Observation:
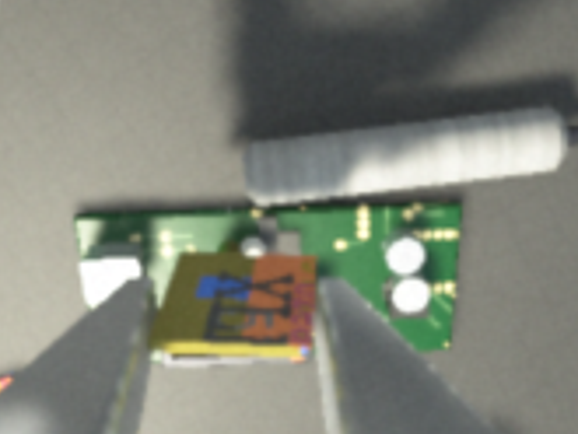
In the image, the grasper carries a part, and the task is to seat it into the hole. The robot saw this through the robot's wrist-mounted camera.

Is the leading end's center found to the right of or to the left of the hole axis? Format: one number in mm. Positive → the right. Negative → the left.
+1.9
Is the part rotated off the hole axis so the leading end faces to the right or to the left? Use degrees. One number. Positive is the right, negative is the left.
+5
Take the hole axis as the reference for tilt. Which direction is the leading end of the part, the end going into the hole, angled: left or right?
right
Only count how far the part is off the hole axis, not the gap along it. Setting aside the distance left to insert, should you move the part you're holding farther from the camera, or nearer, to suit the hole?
Farther
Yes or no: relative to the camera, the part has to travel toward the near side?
No
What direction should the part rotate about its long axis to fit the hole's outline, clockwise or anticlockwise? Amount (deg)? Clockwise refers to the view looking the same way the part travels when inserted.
Anticlockwise, 3 degrees
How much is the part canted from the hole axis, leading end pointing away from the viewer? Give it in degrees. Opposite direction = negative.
0
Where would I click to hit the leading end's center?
(248, 258)
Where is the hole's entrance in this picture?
(236, 349)
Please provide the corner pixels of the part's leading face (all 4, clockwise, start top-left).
(180, 249), (316, 255), (315, 266), (180, 260)
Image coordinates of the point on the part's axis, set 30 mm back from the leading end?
(231, 342)
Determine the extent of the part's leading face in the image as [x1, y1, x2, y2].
[180, 249, 316, 266]
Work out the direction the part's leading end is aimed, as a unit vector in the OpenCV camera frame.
[0.02, -0.51, 0.86]
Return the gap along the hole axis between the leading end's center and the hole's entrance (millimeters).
4.5 mm
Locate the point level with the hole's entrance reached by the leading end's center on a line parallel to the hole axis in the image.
(248, 247)
